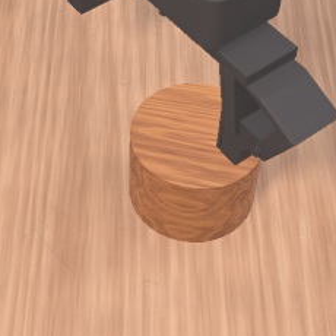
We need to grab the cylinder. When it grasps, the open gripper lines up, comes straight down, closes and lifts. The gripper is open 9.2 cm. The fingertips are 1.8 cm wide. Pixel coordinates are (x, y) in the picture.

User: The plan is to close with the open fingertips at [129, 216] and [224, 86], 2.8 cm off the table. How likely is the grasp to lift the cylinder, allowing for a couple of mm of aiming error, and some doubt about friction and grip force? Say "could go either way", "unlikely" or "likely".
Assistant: likely
